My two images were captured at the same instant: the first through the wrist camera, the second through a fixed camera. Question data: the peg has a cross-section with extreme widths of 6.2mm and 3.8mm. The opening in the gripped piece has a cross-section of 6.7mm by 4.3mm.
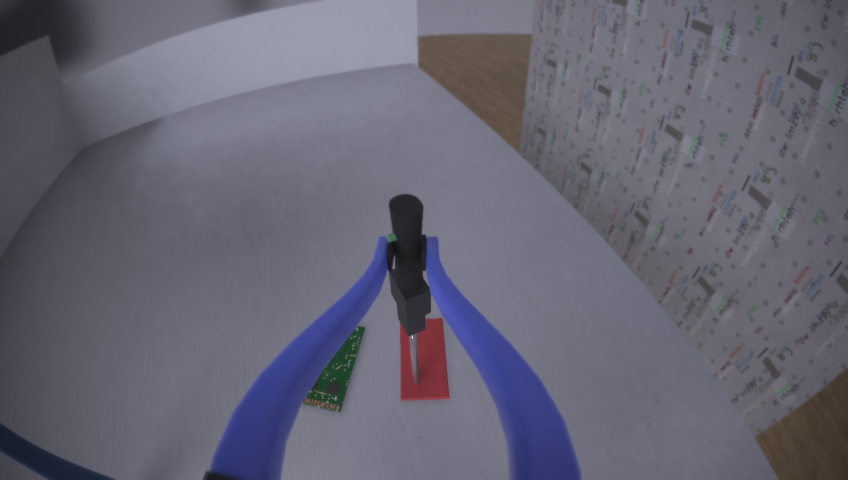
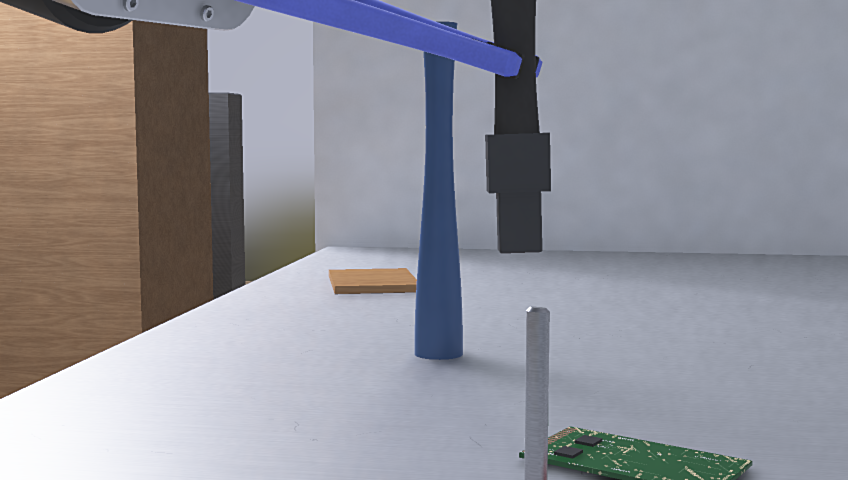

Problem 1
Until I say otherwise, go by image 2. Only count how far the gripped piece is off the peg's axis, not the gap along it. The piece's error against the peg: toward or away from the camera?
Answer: Away
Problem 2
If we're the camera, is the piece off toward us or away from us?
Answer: away from us
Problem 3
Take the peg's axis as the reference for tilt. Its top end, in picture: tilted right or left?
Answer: left
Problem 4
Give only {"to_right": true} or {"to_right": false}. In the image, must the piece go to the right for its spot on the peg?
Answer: {"to_right": true}
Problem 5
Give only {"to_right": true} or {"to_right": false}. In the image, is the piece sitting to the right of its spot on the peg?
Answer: {"to_right": false}
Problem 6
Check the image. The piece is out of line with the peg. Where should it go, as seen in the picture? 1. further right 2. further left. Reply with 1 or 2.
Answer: 1
